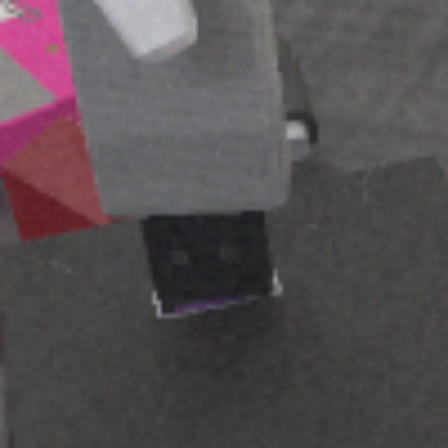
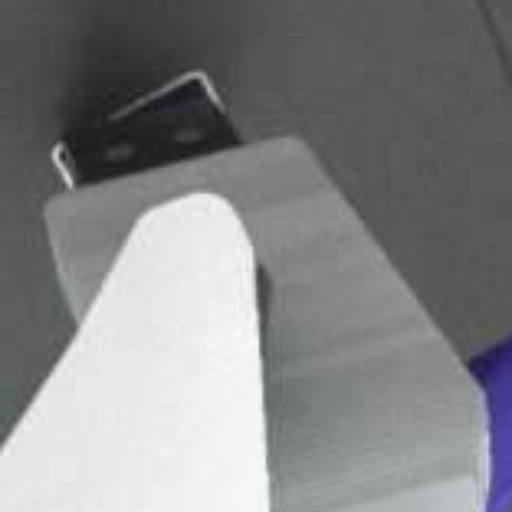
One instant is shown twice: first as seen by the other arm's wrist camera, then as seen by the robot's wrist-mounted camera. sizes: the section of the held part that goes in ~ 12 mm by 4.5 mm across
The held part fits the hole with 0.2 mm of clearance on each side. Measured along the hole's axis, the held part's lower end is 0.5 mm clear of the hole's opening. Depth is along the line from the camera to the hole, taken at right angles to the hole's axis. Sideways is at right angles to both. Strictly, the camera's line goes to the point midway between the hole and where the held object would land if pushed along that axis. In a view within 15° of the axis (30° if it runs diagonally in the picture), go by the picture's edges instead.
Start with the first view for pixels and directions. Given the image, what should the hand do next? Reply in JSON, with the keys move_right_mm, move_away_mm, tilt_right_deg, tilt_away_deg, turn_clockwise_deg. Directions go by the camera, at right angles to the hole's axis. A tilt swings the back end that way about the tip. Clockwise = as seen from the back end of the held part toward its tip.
{"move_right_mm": 0.0, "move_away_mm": -0.2, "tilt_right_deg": 0, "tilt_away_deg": 0, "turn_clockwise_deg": -16}
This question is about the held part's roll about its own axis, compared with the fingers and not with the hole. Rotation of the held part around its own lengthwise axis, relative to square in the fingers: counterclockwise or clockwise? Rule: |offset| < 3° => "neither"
clockwise
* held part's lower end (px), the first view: [215, 286]
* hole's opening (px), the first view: [216, 291]
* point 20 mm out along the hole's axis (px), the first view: [186, 131]
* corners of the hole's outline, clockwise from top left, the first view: [156, 290], [269, 265], [277, 292], [161, 317]
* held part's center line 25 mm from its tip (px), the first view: [177, 82]
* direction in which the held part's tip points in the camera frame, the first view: [0.08, 0.81, 0.58]
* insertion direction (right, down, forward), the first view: [0.08, 0.81, 0.59]
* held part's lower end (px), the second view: [141, 139]
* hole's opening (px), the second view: [140, 138]
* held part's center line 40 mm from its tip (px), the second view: [296, 421]
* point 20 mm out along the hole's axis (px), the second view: [207, 260]
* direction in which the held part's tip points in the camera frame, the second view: [-0.27, -0.52, 0.81]
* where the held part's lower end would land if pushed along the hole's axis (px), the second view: [139, 136]
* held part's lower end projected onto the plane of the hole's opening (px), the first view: [216, 290]
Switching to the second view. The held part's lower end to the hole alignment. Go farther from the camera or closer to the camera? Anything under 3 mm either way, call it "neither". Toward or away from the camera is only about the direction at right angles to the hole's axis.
neither
